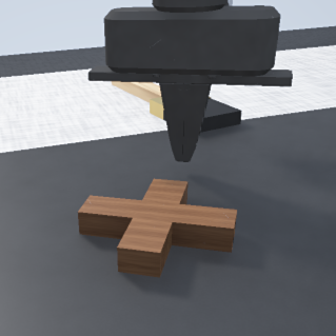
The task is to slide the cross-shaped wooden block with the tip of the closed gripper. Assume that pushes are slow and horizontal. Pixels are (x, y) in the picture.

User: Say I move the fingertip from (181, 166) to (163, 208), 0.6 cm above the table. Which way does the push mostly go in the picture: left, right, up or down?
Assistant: down

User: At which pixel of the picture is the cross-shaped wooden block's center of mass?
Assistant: (156, 222)

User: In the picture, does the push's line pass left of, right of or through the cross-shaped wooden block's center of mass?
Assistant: Through it

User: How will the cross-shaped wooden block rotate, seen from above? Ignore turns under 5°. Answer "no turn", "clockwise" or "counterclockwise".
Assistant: no turn
